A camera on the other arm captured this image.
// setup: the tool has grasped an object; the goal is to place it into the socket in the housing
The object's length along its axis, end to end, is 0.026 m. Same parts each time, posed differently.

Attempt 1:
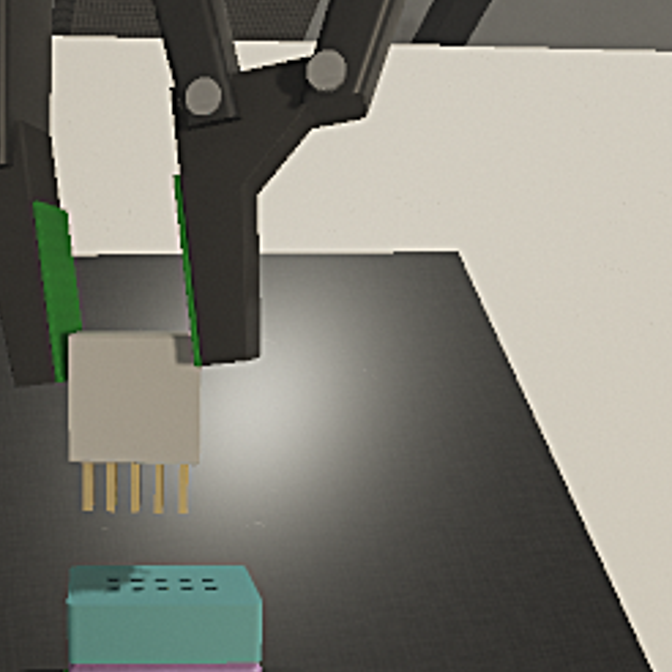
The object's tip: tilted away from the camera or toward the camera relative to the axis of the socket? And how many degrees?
0°

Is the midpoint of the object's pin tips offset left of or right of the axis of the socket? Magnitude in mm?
Left, 3.8 mm
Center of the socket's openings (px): [161, 583]
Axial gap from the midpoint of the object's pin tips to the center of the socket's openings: 10.6 mm

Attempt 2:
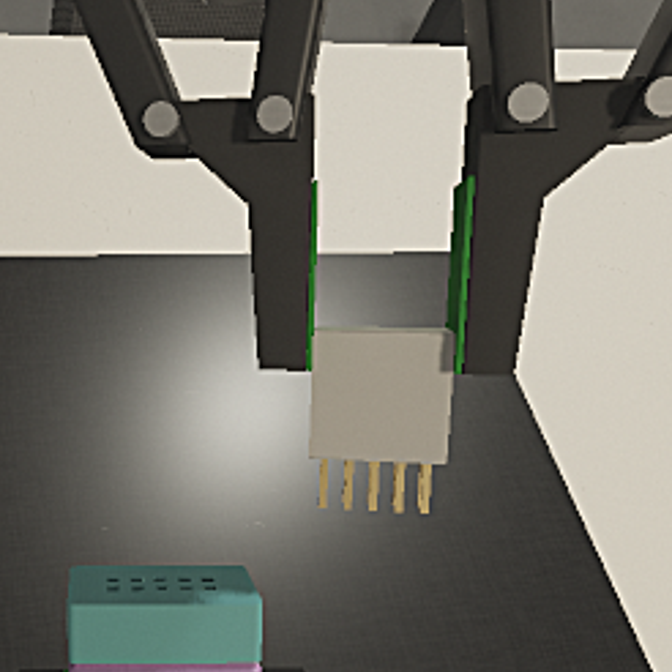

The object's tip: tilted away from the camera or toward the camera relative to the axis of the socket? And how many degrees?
Away, 1°

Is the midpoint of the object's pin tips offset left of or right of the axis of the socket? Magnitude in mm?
Right, 29.9 mm
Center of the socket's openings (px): [161, 583]
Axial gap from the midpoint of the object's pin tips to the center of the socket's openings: 11.3 mm

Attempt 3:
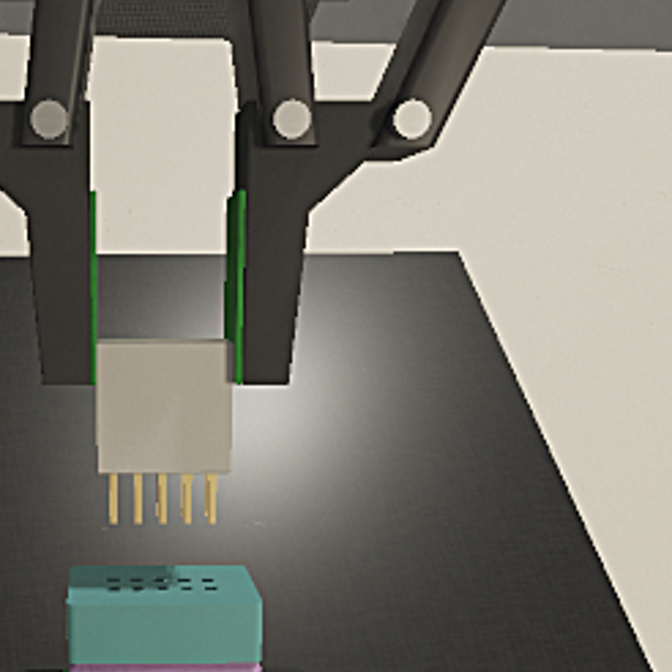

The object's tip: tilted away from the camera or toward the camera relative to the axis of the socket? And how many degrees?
0°

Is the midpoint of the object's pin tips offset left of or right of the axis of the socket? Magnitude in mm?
0.0 mm
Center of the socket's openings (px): [161, 583]
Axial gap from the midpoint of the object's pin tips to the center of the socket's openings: 9.9 mm

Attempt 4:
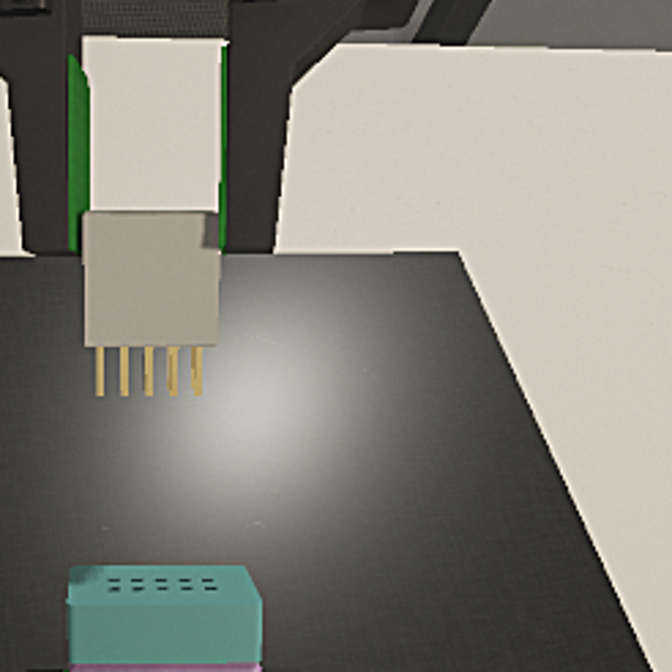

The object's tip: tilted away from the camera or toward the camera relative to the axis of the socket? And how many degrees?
Away, 7°

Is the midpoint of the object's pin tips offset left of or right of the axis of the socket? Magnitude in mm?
Left, 2.1 mm
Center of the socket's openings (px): [161, 583]
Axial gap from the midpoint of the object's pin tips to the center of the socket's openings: 27.7 mm
